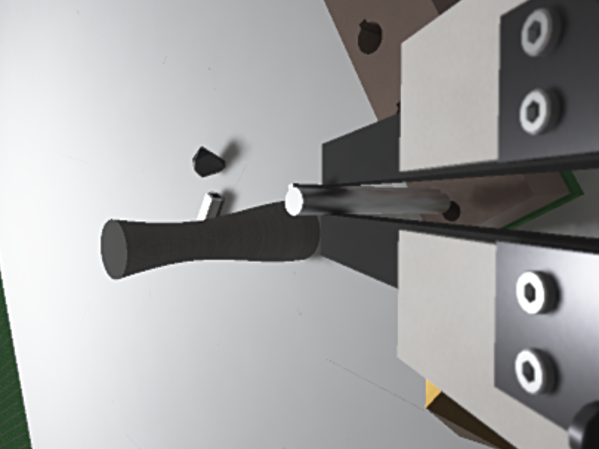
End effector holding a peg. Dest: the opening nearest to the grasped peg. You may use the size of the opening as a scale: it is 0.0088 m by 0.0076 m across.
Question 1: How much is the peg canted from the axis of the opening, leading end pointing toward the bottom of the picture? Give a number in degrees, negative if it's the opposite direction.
3
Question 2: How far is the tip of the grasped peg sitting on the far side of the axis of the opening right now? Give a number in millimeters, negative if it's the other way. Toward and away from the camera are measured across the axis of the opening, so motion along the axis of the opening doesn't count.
-0.4
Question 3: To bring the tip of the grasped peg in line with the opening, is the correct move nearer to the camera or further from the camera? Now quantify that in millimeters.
0.4 mm further
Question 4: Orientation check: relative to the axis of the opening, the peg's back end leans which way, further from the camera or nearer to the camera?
further
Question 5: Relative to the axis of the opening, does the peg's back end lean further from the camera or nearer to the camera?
further
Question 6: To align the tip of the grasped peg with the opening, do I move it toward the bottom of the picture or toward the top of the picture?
down
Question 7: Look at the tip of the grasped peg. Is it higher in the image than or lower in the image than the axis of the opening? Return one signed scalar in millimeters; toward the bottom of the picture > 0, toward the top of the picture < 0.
-3.3
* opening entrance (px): (451, 211)
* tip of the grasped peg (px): (441, 202)
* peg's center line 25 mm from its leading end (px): (394, 202)
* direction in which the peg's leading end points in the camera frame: [0.75, 0.00, 0.66]
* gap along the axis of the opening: 6.8 mm
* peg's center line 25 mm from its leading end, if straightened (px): (399, 205)
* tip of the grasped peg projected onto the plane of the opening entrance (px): (451, 201)
